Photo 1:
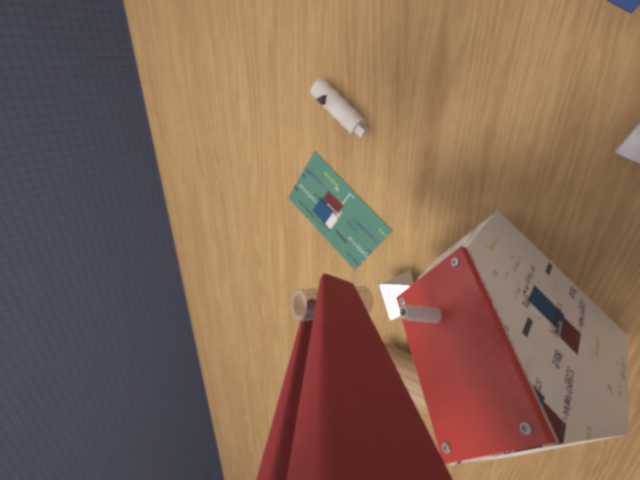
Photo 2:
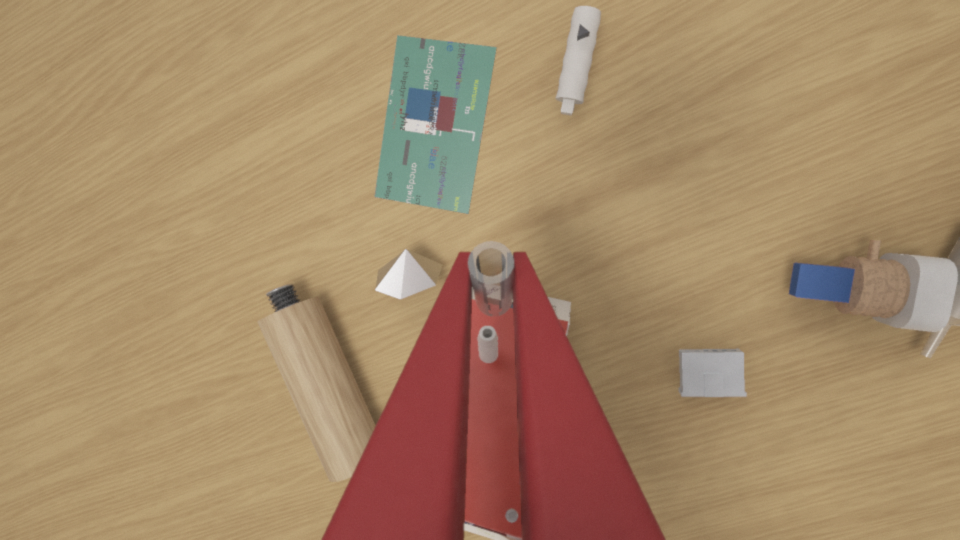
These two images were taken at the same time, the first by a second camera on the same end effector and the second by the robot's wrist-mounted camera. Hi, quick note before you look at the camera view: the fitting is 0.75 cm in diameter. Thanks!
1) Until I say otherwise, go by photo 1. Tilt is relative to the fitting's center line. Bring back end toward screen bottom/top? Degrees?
Toward screen top, 9°
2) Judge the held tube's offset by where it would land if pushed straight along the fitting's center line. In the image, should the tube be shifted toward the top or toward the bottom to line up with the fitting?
Toward the bottom
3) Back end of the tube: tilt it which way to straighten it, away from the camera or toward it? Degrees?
Away from the camera, 7°
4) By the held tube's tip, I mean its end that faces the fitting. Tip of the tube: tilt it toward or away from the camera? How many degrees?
Toward, 7°
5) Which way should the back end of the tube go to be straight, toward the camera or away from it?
Away from the camera, by 7°.
